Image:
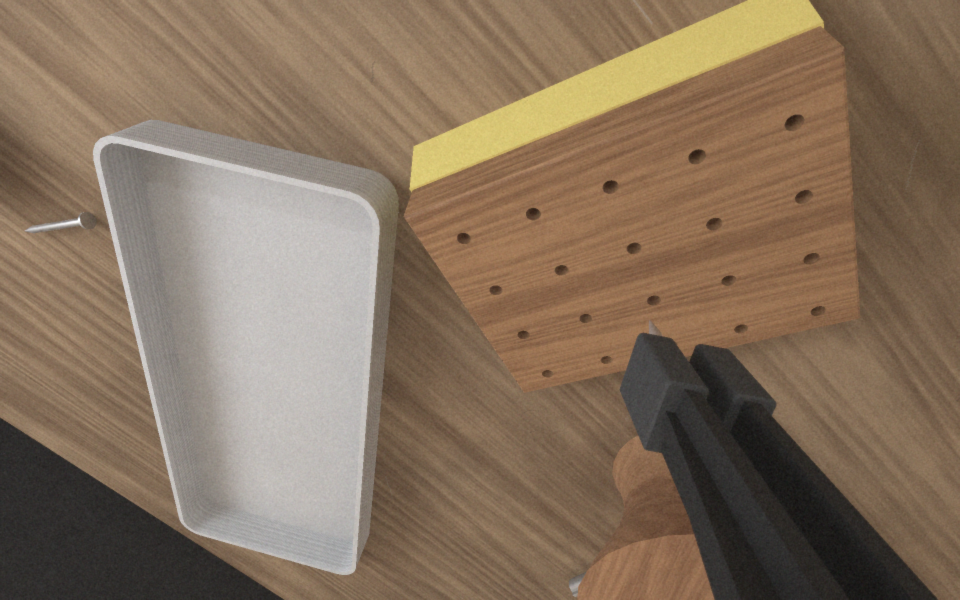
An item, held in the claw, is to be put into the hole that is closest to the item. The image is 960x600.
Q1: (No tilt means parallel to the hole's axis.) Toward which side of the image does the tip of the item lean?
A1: Left
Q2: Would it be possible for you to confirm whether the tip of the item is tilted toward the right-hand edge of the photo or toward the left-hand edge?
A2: It is tilted toward the left-hand edge.
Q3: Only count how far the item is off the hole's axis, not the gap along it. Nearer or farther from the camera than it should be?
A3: farther
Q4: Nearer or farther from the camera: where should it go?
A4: nearer
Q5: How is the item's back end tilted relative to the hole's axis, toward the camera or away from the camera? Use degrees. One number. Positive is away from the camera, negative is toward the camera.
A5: 4
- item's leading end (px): (650,320)
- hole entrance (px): (634,248)
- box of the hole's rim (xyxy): [626, 242, 641, 254]
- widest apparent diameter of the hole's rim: 15 px
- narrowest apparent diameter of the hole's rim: 11 px
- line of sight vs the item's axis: 51°
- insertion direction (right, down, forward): [0.09, -0.68, 0.72]
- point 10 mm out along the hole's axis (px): (637,269)
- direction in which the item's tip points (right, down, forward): [-0.04, -0.71, 0.70]
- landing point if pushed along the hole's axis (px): (638,255)
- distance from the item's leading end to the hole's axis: 3.3 mm
